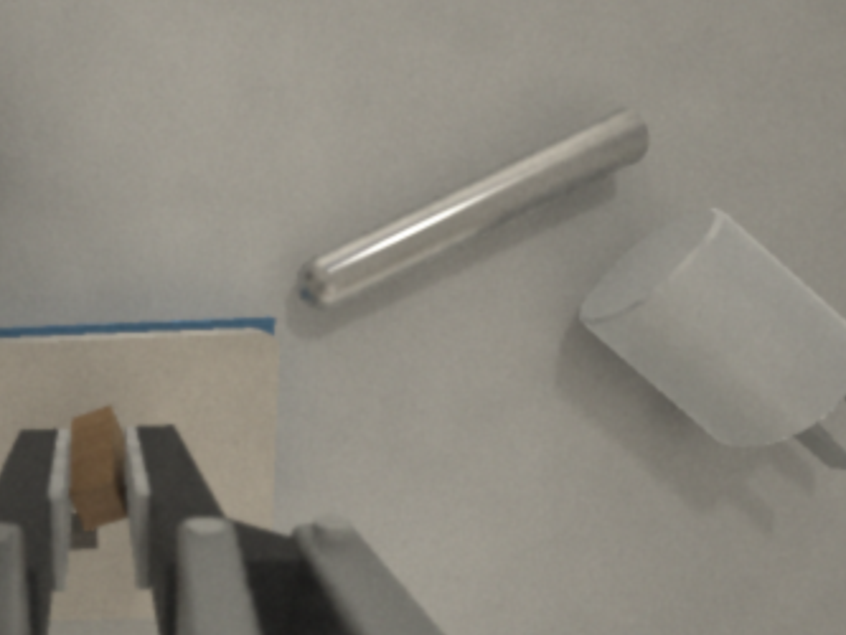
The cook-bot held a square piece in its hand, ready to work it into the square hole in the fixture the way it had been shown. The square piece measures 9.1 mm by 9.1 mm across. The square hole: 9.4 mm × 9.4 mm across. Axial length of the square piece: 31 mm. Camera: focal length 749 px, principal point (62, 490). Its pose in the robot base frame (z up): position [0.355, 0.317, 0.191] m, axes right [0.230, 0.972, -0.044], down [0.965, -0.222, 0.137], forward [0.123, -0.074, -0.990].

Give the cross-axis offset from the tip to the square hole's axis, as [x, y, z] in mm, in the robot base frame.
[23.7, -10.7, -3.9]
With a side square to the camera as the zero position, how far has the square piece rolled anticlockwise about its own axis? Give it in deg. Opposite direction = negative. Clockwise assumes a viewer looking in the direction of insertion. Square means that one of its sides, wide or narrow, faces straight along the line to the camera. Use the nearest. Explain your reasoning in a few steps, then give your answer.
Across its tip, its midline runs from (82, 433) to (116, 421)
Square to the camera, that would run from (80, 427) to (117, 427)
So it's rolled about 21° anticlockwise
=> 21
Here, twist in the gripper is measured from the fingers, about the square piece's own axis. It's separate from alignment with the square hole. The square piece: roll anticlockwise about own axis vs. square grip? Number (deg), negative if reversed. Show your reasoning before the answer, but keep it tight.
Across its tip, its midline runs from (82, 433) to (116, 421)
Square in the fingers, that would run from (80, 428) to (117, 427)
So it's rolled about 20° anticlockwise
=> 20
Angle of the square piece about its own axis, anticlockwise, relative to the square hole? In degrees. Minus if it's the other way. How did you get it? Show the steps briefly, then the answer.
Across its tip, its midline runs from (82, 433) to (116, 421)
Matched to the square hole, that would run from (80, 428) to (117, 427)
So it's rolled about 20° anticlockwise
=> 20
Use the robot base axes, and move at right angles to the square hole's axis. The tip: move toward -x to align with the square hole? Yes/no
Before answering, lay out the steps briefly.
Move to the right ≈ -4.5 mm, along [0.25, 0.97, -0.01]
Move further from the camera ≈ 25.9 mm, along [0.96, -0.24, -0.15]
x: -4.5 × 0.25 + 25.9 × 0.96 = 23.7 mm
=> No
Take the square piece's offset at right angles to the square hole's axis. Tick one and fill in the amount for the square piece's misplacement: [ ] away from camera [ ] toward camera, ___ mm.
Toward camera, 25.9 mm
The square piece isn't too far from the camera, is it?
No, it isn't.
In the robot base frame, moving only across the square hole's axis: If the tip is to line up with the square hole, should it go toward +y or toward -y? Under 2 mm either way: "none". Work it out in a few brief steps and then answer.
Move to the right ≈ -4.5 mm, along [0.25, 0.97, -0.01]
Move further from the camera ≈ 25.9 mm, along [0.96, -0.24, -0.15]
y: -4.5 × 0.97 + 25.9 × -0.24 = -10.6 mm
=> -y
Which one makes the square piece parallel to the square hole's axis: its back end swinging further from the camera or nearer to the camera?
Nearer
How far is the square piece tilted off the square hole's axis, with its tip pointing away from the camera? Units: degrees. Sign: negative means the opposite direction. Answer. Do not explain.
-16
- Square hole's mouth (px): (76, 531)
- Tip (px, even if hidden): (98, 427)
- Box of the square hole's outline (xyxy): [56, 511, 97, 550]
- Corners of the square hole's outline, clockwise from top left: (56, 512), (96, 511), (97, 549), (57, 550)
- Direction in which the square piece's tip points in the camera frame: [0.04, -0.54, 0.84]
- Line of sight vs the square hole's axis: 20°
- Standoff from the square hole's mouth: 4.3 mm
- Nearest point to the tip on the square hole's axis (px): (76, 537)
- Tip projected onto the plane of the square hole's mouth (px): (98, 423)
